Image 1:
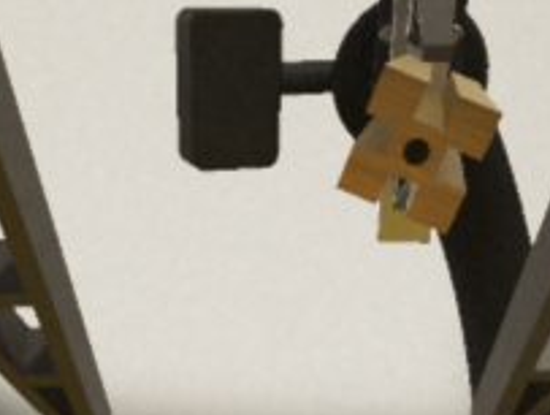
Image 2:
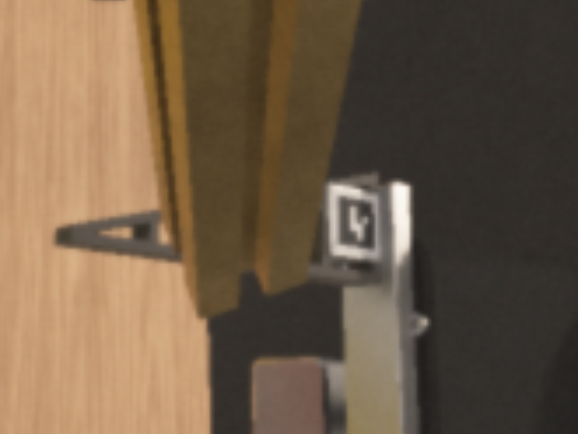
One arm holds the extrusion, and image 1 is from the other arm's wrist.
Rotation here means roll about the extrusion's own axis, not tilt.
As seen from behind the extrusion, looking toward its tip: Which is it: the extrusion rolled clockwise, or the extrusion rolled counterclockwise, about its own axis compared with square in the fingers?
Counterclockwise

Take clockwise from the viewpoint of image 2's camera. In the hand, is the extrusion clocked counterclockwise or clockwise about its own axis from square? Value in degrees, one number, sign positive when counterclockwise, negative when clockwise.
20

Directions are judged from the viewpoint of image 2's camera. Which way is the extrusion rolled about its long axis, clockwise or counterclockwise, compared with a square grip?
Counterclockwise

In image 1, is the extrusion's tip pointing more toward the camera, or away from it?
Toward
